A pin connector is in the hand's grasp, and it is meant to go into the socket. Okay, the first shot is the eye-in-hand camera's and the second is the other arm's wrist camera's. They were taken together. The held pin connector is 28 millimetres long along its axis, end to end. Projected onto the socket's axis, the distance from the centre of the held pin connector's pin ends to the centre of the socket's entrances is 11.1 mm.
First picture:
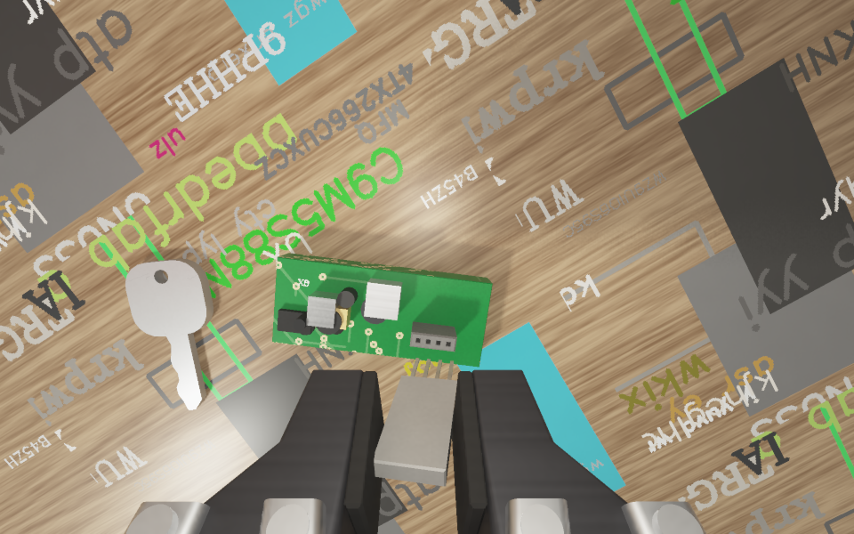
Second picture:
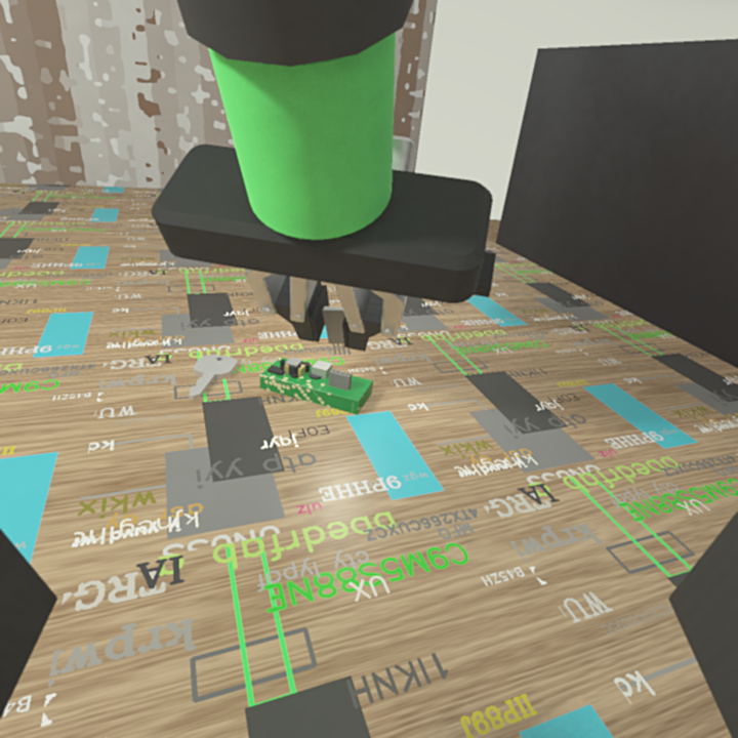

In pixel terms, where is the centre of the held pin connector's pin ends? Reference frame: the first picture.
[434, 360]
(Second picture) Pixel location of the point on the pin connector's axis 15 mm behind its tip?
[338, 330]
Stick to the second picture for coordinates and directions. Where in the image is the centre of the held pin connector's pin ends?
[342, 354]
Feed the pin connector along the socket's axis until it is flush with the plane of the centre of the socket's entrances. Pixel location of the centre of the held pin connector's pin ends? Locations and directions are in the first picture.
[433, 342]
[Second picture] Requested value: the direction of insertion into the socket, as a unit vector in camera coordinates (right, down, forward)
[-0.10, 0.87, 0.48]
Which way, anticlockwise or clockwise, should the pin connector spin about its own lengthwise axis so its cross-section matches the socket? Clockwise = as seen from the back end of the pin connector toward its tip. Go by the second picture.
Clockwise
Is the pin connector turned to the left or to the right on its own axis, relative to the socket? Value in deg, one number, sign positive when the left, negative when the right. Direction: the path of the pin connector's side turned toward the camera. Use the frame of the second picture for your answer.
-7
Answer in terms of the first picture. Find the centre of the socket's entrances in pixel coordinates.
[433, 342]
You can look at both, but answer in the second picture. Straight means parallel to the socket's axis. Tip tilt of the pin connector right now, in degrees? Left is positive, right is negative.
-12°
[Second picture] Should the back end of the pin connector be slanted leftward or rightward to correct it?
It should be slanted rightward.
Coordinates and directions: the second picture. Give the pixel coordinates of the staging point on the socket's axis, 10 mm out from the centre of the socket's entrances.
[342, 355]
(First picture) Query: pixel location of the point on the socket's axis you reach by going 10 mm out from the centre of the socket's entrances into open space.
[434, 358]
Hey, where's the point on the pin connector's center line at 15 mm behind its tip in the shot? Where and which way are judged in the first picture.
[423, 410]
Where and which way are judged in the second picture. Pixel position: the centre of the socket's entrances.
[340, 372]
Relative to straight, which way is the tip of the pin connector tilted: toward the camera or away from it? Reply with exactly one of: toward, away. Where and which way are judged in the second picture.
away
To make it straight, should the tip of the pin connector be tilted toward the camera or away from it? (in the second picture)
The tip should be tilted 11° toward the camera.
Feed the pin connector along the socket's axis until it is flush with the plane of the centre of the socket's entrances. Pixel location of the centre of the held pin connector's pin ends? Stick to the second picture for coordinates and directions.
[340, 372]
